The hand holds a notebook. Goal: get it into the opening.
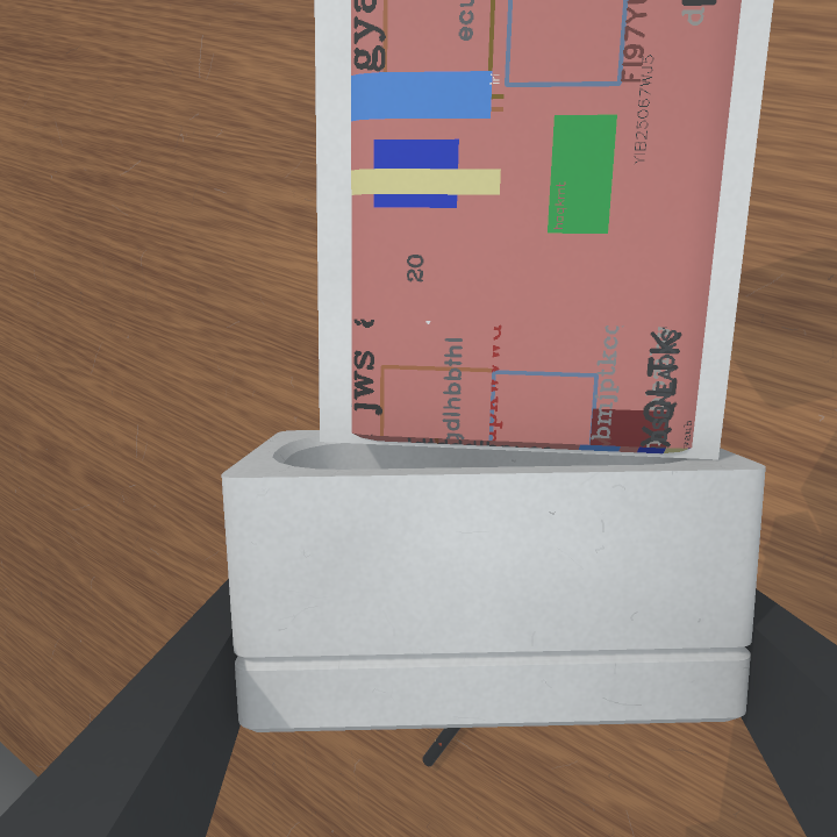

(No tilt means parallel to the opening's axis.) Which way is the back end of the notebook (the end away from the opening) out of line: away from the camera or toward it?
Toward it
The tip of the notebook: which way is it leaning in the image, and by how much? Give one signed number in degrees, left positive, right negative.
2°
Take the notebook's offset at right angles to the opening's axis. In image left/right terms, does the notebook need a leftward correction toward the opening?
Yes
